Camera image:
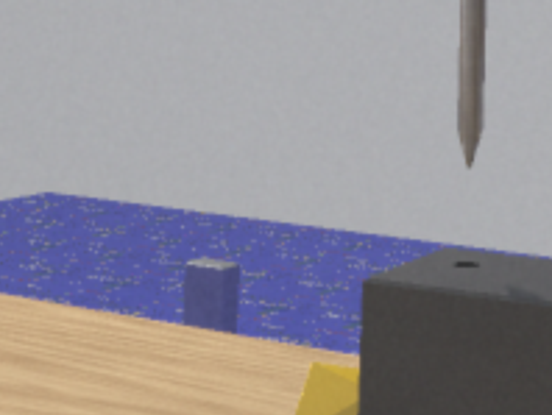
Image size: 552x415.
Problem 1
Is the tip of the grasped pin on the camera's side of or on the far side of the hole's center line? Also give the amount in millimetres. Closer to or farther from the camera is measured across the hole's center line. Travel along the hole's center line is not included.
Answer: Can't tell exactly from this view: somewhere between 5.0 mm to the camera's side and 6.0 mm to the far side. I'd look again from closer, or from another side.
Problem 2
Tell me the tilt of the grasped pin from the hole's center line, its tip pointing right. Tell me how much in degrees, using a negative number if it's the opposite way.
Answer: 0
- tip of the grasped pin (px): (469, 168)
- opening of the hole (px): (466, 264)
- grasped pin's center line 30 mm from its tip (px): (473, 4)
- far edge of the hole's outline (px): (466, 261)
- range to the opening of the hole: 26.8 cm
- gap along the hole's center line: 17.5 mm
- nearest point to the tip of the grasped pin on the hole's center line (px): (469, 168)
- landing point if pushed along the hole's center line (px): (465, 264)
